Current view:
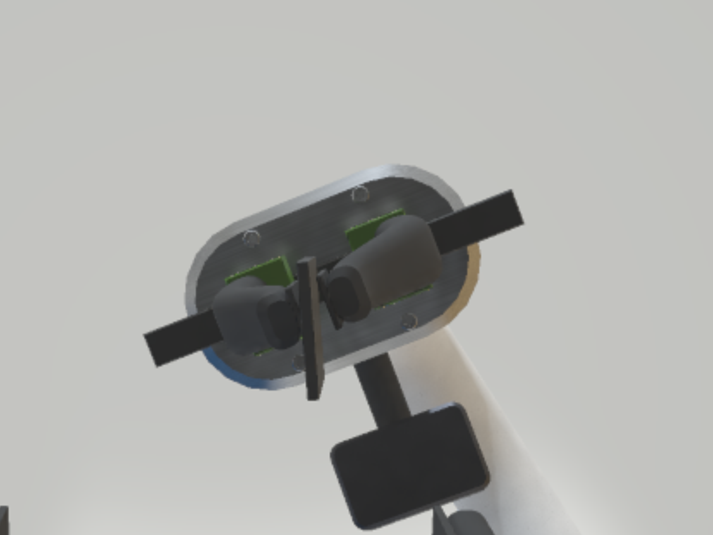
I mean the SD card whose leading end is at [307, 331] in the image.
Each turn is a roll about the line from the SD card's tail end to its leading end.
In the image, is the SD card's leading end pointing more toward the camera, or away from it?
Toward

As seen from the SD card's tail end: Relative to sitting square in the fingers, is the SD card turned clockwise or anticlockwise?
Anticlockwise

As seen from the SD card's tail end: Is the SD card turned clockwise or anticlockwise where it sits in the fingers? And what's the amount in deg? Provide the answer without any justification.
Anticlockwise, 16.7°
